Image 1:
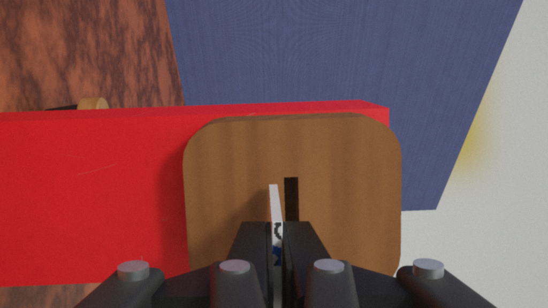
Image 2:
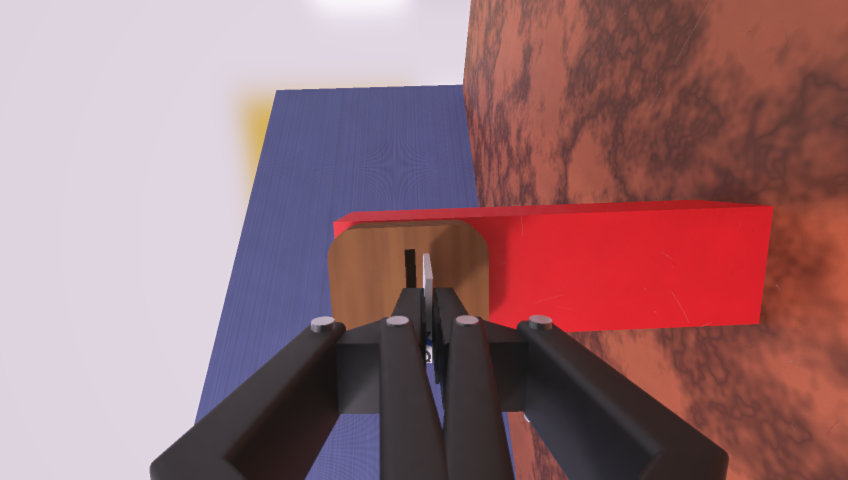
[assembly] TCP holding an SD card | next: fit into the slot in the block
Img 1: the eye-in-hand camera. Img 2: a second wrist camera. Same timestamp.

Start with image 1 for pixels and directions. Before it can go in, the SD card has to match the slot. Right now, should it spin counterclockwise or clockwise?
counterclockwise

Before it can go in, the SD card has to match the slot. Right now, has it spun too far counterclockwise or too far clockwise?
clockwise
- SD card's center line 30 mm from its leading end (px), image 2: [428, 318]
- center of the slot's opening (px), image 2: [411, 283]
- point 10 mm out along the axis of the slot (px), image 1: [294, 235]
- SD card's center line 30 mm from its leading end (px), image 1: [276, 275]
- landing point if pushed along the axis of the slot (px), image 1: [272, 224]
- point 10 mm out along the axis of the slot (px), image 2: [410, 292]
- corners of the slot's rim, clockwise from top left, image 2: [404, 249], [415, 249], [417, 317], [407, 317]
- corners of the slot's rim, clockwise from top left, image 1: [283, 177], [298, 176], [300, 268], [286, 268]
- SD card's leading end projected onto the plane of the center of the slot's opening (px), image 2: [425, 283]
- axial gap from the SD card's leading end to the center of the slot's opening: 0.004 m
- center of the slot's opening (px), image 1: [292, 223]
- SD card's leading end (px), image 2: [426, 286]
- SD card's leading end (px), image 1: [273, 228]
